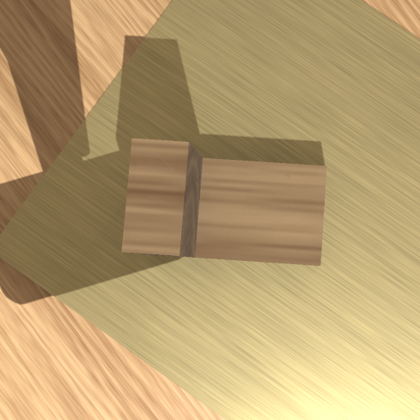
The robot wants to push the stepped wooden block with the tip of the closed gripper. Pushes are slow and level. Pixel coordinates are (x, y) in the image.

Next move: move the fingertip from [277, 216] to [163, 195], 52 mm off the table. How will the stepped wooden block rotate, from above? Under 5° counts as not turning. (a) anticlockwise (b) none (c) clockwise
b
